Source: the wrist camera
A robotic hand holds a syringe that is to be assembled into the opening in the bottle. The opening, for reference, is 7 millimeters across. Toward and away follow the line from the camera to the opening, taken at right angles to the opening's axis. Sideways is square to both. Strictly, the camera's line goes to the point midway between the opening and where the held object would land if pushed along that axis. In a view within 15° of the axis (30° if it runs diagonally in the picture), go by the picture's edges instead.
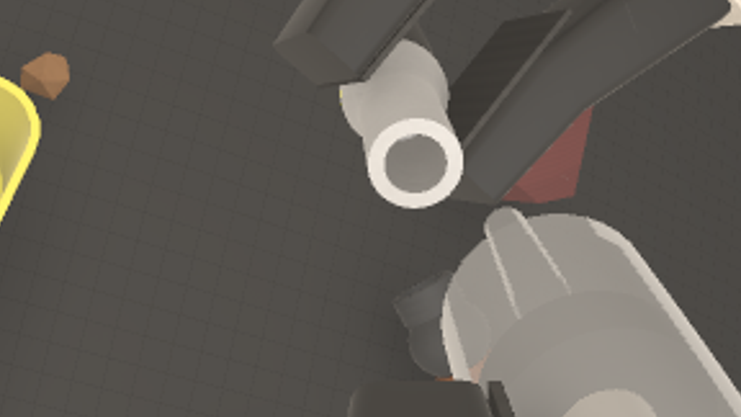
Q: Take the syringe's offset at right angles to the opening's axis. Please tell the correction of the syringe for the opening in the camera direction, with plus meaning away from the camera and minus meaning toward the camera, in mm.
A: -8.5 mm
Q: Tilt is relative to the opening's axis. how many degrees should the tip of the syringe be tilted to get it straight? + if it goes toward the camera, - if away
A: +2°
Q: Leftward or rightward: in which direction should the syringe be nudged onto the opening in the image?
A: Leftward
